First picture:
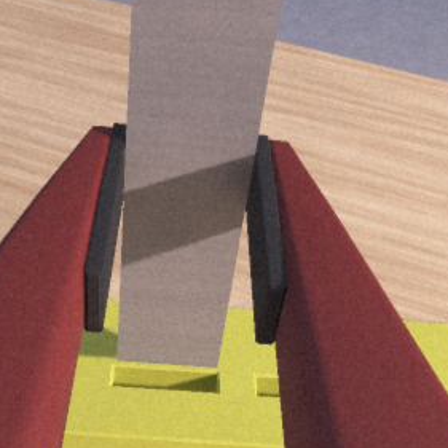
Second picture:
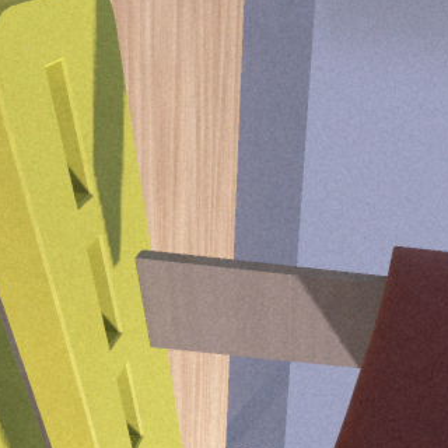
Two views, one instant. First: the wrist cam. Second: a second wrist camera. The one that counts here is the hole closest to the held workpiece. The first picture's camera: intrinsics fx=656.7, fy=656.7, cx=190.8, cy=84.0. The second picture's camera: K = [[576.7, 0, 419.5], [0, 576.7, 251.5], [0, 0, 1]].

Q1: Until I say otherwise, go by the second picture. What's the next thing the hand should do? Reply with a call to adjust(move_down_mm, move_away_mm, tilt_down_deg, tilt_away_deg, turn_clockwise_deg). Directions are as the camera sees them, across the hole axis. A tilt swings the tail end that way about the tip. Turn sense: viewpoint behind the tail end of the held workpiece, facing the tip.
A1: adjust(-0.3, 0.4, 0, 0, 0)
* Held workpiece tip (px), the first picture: (167, 359)
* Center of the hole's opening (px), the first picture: (165, 378)
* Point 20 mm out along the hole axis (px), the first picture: (172, 310)
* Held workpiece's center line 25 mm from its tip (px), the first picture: (177, 267)
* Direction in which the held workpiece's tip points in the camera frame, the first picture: [-0.09, 0.84, 0.54]
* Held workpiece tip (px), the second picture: (145, 300)
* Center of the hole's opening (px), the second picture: (106, 294)
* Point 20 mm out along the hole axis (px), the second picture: (226, 306)
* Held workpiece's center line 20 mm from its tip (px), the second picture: (265, 312)
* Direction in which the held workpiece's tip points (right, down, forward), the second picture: [-0.99, -0.11, -0.05]
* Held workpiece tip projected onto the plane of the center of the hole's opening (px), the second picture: (104, 296)
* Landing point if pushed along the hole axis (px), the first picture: (165, 380)
